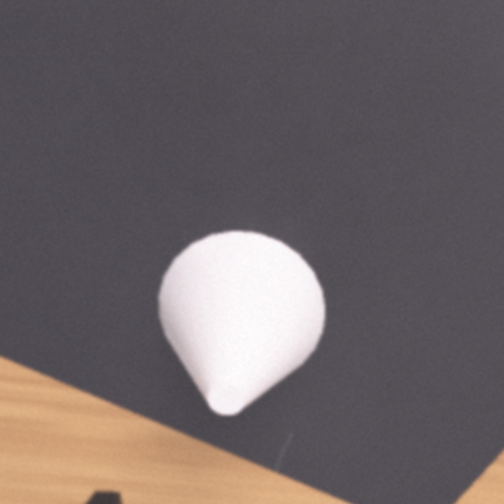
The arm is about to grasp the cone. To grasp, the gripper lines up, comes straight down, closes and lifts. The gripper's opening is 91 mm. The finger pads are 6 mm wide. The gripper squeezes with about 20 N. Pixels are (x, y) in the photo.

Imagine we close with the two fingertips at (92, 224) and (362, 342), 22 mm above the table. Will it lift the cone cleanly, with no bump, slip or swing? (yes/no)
no
